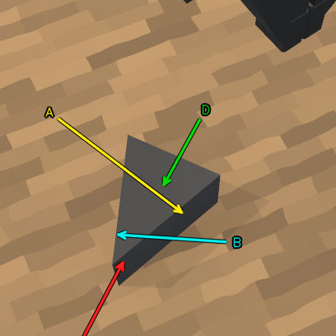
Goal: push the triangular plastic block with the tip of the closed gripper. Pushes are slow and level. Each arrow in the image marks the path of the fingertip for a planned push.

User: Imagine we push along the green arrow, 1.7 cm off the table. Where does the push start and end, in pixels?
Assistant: From (199, 119) to (164, 184)

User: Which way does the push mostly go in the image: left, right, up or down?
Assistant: down

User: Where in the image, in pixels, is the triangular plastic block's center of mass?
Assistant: (155, 203)

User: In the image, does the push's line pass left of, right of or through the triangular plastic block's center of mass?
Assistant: Through it

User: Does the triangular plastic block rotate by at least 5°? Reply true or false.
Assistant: false
